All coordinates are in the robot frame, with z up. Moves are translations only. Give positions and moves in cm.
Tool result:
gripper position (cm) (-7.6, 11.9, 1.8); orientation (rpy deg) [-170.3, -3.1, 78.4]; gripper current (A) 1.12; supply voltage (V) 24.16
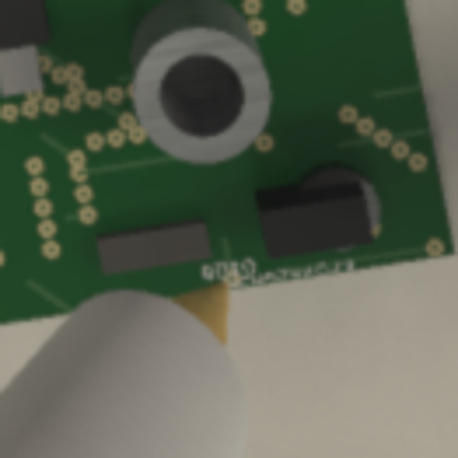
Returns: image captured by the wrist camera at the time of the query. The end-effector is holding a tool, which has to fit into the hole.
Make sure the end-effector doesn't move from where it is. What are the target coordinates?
(-7.6, 11.9, 1.8)
